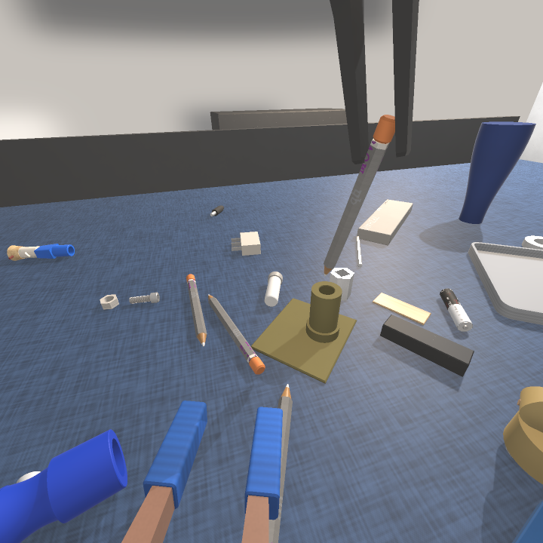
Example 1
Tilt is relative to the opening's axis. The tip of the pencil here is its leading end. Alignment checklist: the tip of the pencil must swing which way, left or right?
right

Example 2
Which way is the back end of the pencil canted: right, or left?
It's canted right.

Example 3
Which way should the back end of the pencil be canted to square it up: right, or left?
It should be canted left.

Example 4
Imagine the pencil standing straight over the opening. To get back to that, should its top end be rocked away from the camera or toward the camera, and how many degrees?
Away from the camera, 11 degrees.

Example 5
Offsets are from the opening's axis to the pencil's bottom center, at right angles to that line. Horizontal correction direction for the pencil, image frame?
right
